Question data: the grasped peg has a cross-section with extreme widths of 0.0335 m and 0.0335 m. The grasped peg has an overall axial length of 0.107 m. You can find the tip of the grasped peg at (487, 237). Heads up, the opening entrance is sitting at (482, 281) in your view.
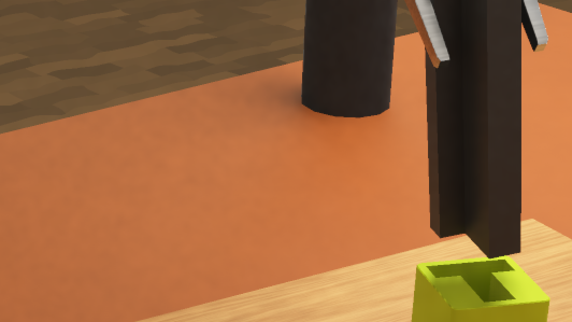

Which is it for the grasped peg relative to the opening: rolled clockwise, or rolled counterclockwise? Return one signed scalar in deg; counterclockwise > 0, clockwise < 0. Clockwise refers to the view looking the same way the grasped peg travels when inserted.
0.0
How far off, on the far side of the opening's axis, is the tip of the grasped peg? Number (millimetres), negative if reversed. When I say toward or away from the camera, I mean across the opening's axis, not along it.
0.0
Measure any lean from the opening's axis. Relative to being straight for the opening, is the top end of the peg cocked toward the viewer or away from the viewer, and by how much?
Toward the viewer, 3.3°
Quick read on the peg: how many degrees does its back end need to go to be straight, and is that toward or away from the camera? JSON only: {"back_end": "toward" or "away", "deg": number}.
{"back_end": "away", "deg": 3.3}
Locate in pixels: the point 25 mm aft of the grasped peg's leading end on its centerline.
(486, 177)
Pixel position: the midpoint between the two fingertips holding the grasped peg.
(492, 55)
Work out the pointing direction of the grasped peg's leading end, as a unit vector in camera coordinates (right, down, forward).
[0.04, 0.87, 0.48]
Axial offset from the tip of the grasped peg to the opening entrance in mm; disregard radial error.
18.6 mm
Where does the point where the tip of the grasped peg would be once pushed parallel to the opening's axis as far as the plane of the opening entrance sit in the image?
(482, 281)
